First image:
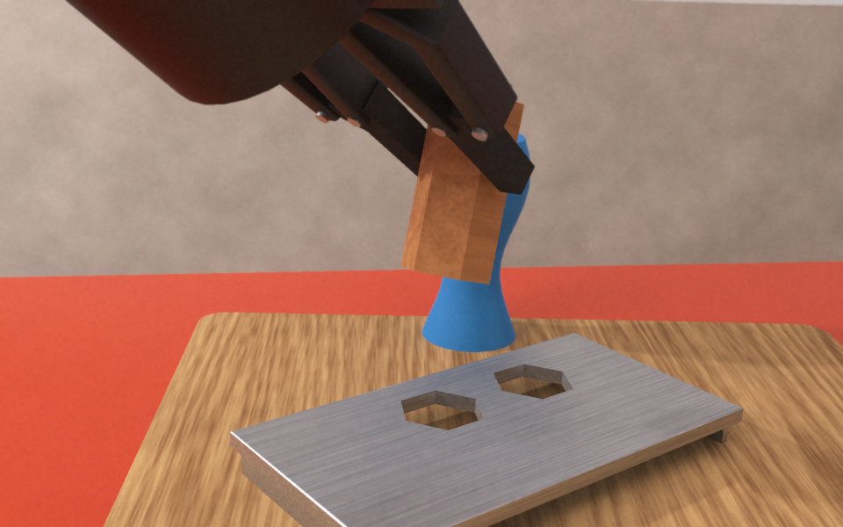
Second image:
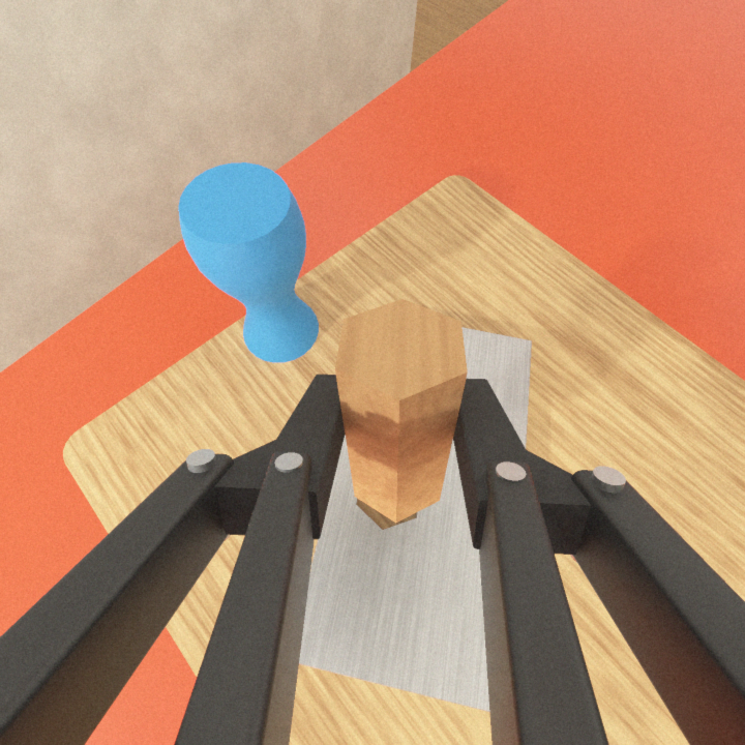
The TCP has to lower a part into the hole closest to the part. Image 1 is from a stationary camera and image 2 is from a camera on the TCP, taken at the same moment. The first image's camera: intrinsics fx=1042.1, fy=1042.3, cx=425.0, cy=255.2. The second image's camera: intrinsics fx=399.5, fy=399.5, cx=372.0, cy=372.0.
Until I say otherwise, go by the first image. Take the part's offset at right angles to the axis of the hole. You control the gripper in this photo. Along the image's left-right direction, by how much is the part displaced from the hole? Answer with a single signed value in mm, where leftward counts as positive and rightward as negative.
+1.1 mm
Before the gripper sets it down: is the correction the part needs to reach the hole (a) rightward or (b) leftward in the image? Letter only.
a
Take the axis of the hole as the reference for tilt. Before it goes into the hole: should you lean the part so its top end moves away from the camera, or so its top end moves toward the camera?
toward
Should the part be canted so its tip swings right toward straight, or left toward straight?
Right
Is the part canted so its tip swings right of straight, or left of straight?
Left
